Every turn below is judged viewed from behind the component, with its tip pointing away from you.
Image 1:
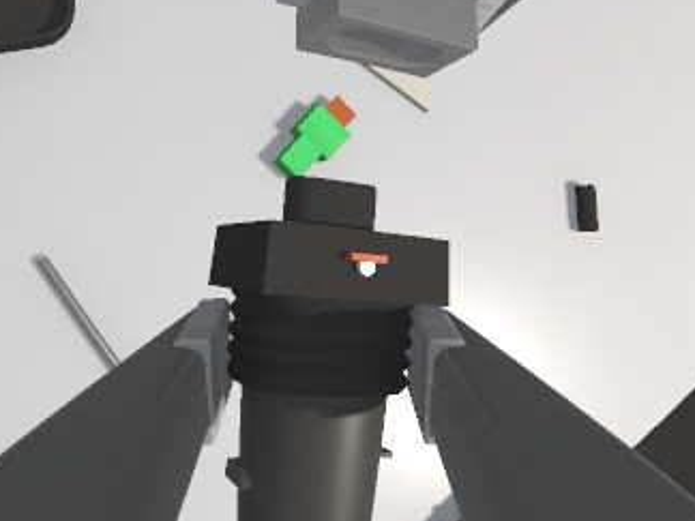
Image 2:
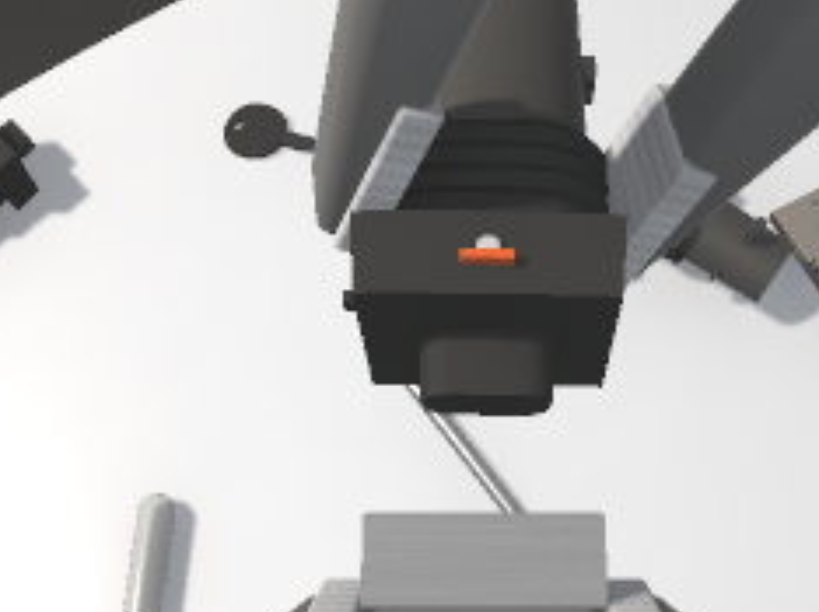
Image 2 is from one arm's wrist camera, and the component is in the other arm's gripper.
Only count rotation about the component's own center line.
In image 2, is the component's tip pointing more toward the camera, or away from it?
Toward
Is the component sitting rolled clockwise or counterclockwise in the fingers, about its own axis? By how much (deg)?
Clockwise, 25°
